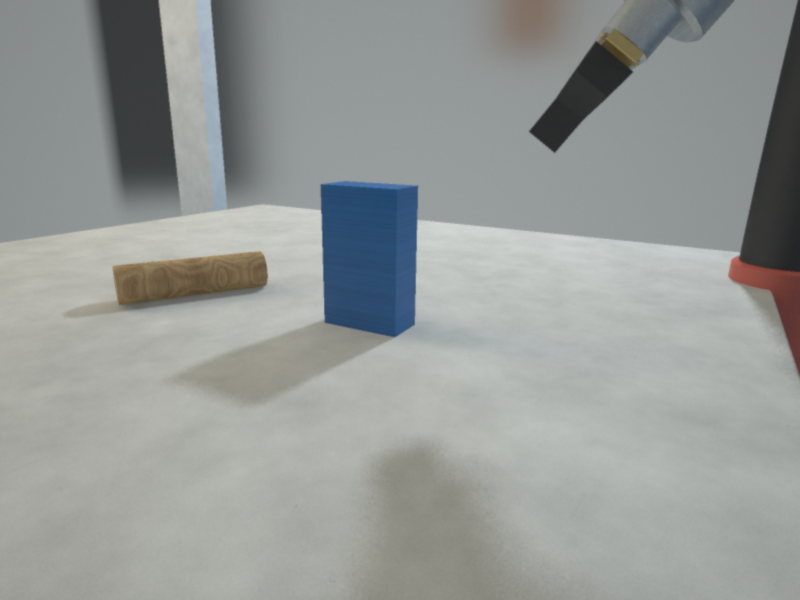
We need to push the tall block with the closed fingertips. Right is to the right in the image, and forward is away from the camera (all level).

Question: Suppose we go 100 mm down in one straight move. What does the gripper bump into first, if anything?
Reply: Nothing
